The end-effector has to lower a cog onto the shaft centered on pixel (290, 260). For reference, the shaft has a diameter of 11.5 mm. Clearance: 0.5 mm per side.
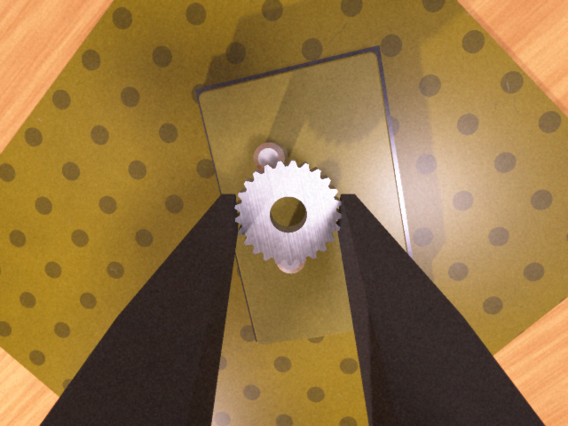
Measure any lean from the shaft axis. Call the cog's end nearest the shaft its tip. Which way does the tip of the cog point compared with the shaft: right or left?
Left
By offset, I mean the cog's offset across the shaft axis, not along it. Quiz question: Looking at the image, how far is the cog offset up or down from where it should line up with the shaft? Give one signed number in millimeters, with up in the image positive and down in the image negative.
+20.6 mm
